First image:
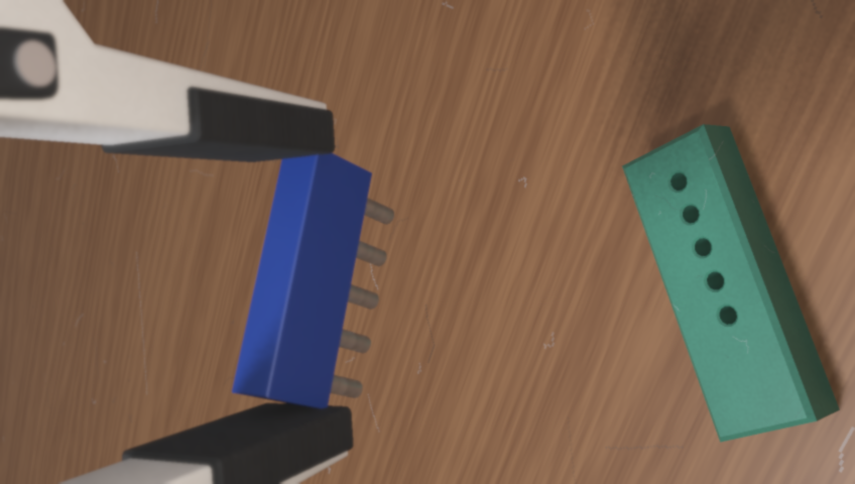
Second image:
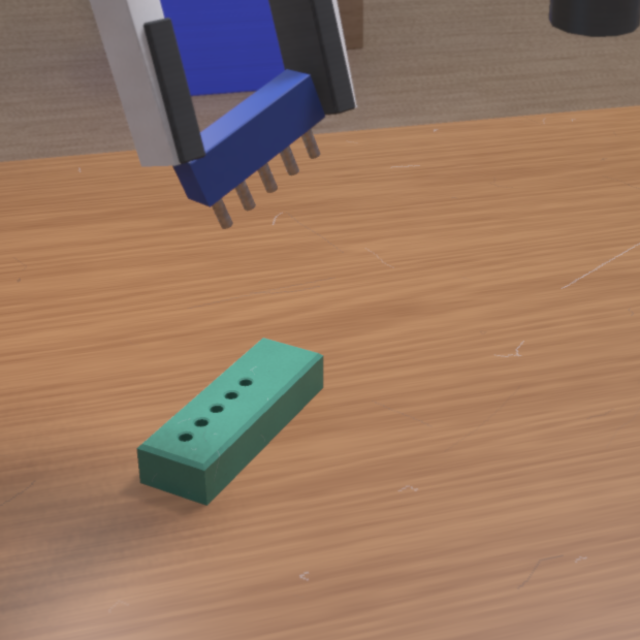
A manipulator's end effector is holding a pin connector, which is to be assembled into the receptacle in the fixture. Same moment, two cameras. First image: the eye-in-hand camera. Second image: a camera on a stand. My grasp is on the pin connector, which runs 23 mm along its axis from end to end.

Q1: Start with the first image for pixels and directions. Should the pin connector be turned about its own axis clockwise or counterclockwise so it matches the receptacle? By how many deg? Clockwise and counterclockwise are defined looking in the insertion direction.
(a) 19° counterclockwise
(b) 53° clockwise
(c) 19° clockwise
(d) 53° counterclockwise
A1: a
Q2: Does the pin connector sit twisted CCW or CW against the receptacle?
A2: It sits twisted 19° CW.
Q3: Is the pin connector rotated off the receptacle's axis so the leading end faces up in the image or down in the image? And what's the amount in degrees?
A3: Down, 18°
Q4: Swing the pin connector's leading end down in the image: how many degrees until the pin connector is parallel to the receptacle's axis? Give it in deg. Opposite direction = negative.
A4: -18
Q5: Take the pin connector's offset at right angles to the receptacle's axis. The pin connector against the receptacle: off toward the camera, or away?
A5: away
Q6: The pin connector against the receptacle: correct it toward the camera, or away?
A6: toward the camera
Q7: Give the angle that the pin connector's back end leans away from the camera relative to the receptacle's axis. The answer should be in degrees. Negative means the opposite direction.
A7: -7
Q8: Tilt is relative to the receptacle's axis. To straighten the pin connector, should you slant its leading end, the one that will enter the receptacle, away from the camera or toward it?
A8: toward
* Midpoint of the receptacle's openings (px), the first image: [701, 247]
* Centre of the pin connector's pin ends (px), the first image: [372, 300]
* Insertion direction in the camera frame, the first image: [0.71, -0.05, 0.70]
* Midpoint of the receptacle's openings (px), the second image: [216, 408]
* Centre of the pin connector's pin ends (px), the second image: [272, 189]
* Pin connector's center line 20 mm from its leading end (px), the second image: [244, 125]
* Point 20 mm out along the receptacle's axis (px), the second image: [212, 351]
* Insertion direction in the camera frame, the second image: [-0.04, 0.88, 0.48]
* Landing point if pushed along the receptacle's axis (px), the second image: [280, 434]
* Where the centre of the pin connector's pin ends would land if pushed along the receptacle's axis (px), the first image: [614, 269]
